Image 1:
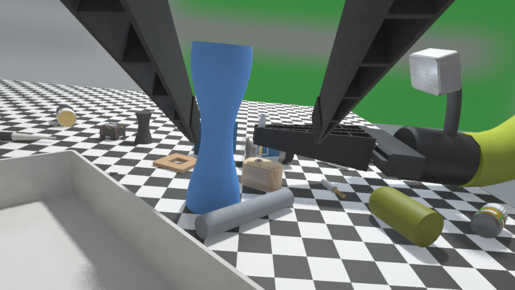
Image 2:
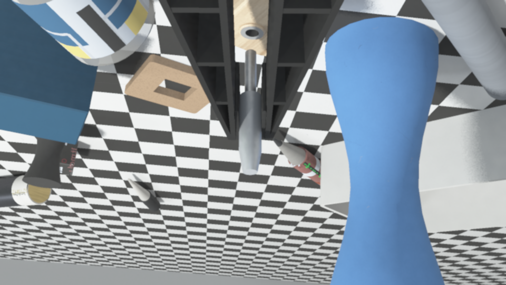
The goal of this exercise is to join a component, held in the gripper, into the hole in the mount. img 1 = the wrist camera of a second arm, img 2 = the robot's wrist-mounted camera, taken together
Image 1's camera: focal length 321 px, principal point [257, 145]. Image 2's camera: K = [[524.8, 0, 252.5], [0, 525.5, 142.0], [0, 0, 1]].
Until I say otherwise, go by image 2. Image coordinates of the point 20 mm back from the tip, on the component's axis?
[250, 101]
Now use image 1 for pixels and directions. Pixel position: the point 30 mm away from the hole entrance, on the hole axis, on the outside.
[261, 132]
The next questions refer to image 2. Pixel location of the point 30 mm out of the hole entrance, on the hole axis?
[246, 111]
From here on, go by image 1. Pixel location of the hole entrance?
[258, 159]
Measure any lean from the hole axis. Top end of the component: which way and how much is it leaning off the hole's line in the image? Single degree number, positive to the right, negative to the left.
4°
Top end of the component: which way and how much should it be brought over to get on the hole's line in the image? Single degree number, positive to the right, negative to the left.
-4°
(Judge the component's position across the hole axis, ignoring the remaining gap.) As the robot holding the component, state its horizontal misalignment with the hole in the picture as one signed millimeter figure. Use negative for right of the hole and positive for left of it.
+2.6 mm
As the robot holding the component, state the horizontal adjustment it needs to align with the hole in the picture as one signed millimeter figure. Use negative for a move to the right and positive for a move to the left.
-2.6 mm
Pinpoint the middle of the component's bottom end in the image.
[256, 154]
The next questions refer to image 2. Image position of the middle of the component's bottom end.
[250, 51]
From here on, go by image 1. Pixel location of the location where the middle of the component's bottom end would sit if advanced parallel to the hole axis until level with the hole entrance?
[256, 159]
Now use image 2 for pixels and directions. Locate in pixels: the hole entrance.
[252, 33]
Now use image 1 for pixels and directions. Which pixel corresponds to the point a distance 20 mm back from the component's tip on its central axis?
[259, 136]
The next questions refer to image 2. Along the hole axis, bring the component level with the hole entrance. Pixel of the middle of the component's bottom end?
[251, 37]
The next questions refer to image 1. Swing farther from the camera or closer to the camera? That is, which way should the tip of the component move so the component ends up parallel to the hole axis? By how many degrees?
3 degrees closer
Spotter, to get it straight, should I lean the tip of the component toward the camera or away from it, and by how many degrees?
Toward the camera, 3°
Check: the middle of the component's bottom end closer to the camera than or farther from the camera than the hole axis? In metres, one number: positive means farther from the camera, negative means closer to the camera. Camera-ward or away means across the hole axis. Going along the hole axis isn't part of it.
-0.0003
